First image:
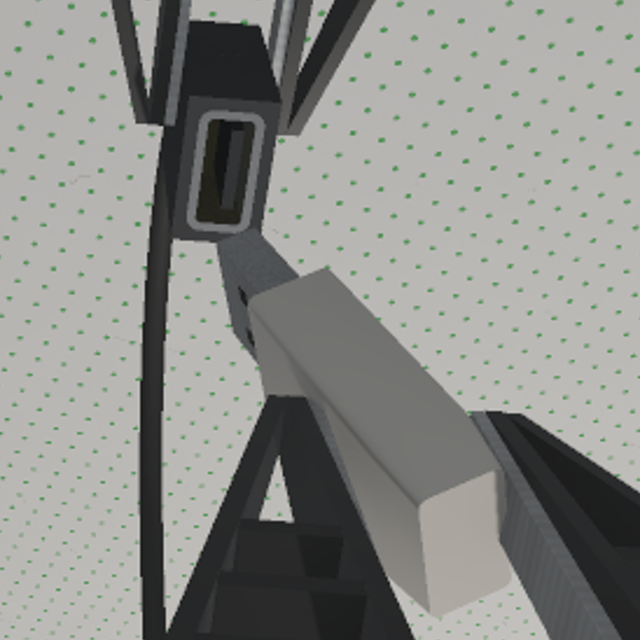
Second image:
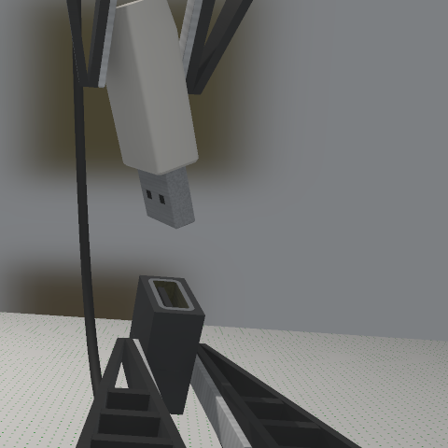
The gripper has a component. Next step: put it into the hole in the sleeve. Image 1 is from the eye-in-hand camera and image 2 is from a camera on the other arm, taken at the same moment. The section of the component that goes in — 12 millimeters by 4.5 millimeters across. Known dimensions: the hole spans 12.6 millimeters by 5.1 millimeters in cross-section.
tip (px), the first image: (243, 280)
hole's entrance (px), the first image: (225, 172)
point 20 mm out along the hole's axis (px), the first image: (241, 262)
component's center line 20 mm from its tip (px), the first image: (336, 391)
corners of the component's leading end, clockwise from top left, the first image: (214, 241), (254, 225), (271, 317), (232, 333)
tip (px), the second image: (170, 219)
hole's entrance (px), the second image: (170, 293)
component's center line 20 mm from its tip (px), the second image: (151, 123)
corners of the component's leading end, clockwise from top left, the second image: (146, 216), (165, 209), (196, 221), (175, 229)
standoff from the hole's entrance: 15 mm
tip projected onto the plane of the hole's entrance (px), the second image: (158, 283)
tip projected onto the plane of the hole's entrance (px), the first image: (231, 215)

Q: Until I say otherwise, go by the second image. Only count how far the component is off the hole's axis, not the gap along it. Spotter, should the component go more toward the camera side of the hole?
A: Yes

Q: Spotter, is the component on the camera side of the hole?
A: No

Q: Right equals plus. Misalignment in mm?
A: -3 mm

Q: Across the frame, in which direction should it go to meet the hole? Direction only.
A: right

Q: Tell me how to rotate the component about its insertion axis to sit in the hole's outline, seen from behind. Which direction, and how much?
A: Clockwise, 18 degrees

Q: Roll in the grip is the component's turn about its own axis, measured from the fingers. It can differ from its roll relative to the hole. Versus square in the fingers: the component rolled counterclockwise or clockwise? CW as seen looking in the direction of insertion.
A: counterclockwise

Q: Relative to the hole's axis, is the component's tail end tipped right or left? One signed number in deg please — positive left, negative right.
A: 19

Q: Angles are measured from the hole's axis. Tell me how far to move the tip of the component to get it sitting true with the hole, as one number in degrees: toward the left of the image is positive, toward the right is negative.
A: 19°
